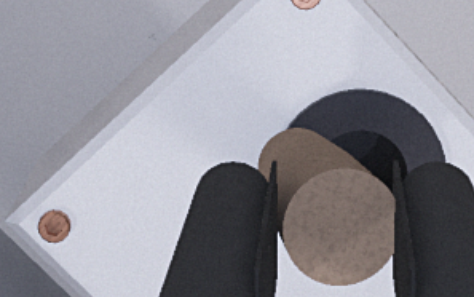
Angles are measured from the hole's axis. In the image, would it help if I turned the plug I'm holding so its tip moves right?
Yes
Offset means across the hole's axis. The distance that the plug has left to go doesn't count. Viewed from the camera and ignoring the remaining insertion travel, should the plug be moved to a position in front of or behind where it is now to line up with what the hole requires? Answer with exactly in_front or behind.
behind
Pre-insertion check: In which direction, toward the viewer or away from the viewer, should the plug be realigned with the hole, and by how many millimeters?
Away from the viewer, 5.2 mm
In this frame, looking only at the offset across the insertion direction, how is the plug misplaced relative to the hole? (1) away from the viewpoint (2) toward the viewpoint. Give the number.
2
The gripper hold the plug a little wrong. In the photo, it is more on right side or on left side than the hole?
Left side
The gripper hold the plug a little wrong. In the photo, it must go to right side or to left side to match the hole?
Right side
